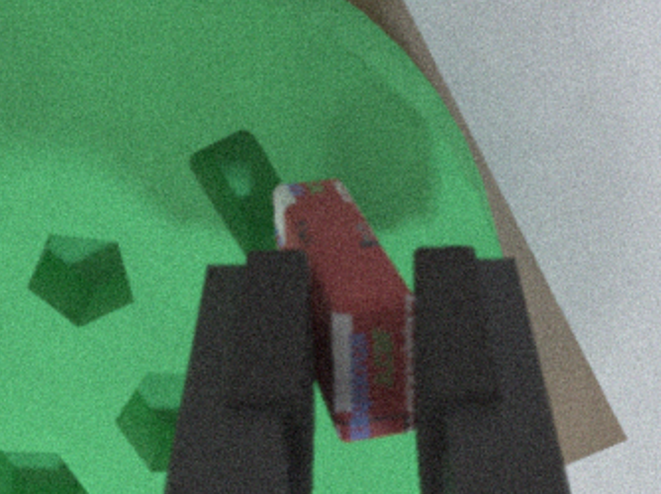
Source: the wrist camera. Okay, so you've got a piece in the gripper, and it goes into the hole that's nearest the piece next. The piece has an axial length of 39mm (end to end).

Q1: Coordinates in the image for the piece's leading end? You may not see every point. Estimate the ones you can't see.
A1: (309, 238)

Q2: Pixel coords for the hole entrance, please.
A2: (249, 196)

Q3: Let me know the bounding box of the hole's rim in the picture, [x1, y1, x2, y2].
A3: [183, 125, 312, 263]

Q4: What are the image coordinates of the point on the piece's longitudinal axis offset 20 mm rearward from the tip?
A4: (341, 300)

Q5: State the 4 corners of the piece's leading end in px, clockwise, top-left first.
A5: (279, 188), (335, 182), (338, 286), (285, 293)

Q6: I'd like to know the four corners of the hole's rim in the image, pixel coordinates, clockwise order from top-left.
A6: (183, 158), (248, 125), (312, 233), (249, 263)

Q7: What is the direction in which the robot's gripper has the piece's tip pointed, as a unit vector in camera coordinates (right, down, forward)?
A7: [-0.24, -0.40, 0.89]

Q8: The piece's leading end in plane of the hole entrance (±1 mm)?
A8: No

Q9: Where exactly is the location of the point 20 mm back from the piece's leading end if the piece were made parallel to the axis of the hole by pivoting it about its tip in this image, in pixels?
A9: (304, 305)

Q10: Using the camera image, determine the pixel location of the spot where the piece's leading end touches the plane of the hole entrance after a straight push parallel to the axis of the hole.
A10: (311, 220)

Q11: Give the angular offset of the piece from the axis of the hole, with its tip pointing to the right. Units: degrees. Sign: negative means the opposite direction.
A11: -13

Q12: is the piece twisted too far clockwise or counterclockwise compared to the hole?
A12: clockwise

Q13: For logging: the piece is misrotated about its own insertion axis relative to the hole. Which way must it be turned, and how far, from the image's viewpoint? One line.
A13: counterclockwise 26 degrees

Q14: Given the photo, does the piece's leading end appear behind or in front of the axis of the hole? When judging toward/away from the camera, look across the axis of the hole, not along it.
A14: Behind

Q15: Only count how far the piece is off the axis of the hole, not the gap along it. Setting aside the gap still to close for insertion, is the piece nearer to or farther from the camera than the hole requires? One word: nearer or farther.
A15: farther

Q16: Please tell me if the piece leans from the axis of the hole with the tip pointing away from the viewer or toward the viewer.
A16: Away

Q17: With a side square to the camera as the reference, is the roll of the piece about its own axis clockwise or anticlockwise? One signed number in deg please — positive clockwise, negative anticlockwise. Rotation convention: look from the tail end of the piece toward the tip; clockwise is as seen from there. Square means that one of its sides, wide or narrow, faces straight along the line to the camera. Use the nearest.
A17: 22
